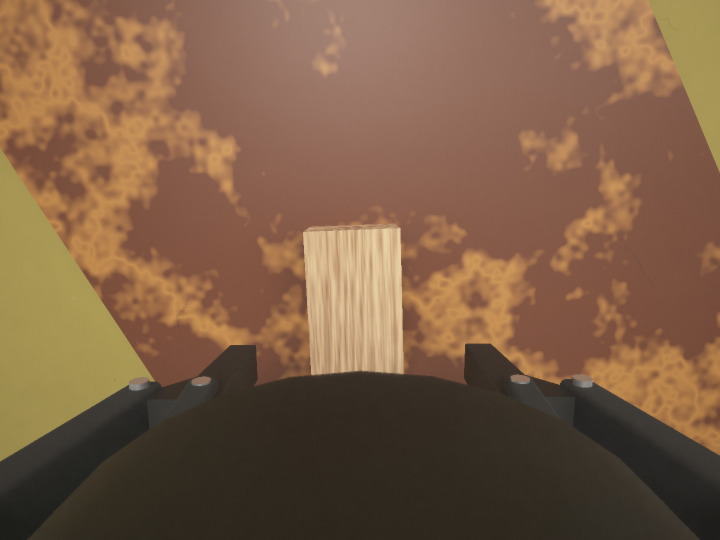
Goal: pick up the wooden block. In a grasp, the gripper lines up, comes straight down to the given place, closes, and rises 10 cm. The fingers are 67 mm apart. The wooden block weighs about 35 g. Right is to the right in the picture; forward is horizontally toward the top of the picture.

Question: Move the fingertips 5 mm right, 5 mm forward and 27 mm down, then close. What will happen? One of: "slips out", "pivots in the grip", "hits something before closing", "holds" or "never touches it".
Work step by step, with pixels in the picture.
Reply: Open fingertips: (285, 325) and (462, 324)
Their height above the table: 15 mm
Way in: clear.
The fingers overlap it by 9 mm from their tips.
Width at the pads: 33 mm
Once gripped, the pads press on it head-on.
Weight: about 35 g
Center of mass: (356, 321), 1 mm horizontally from the middle of where it's gripped
The pads can hold that.
Answer: holds
